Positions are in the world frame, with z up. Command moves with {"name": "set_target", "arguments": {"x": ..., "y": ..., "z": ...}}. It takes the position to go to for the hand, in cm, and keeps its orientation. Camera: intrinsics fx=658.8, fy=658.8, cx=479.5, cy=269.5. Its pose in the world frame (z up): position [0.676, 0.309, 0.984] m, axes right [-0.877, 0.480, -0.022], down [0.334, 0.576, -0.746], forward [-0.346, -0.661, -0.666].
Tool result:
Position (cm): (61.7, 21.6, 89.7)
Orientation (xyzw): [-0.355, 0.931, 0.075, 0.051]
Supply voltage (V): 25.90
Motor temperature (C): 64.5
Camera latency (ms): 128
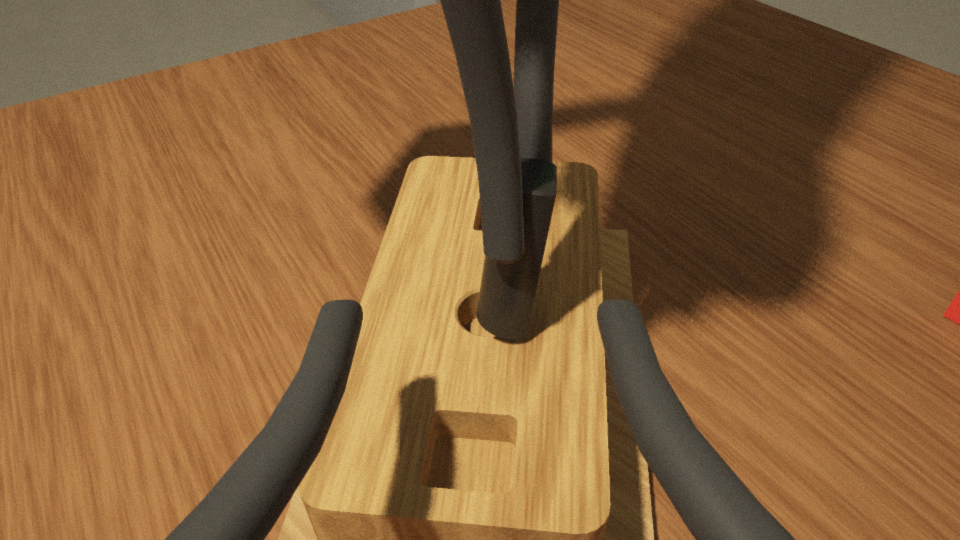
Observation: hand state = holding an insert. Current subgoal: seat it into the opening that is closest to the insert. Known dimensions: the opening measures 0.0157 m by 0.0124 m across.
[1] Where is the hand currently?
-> (61.7, 21.6, 89.7)

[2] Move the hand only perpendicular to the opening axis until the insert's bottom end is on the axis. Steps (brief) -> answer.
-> Now at (61.7, 21.6, 89.7)
Move by (0.2, -0.6, 0.0)
x: 61.7 + 0.2 = 61.9
y: 21.6 - 0.6 = 21.0
z: 89.7 + 0.0 = 89.7
=> {"name": "set_target", "arguments": {"x": 61.9, "y": 21.0, "z": 89.7}}

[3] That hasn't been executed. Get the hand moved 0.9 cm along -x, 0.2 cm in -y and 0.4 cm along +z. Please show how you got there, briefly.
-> Now at (61.7, 21.6, 89.7)
Move by (-0.9, -0.2, 0.4)
x: 61.7 - 0.9 = 60.8
y: 21.6 - 0.2 = 21.4
z: 89.7 + 0.4 = 90.1
=> {"name": "set_target", "arguments": {"x": 60.8, "y": 21.4, "z": 90.1}}
